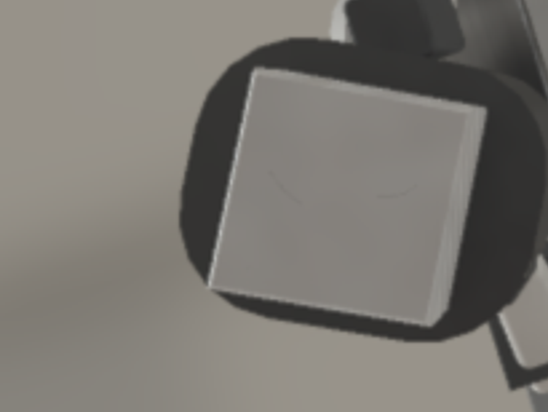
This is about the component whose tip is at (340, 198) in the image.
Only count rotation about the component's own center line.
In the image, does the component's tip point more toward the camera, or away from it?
Toward

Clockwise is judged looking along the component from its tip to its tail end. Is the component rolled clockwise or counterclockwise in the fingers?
Clockwise
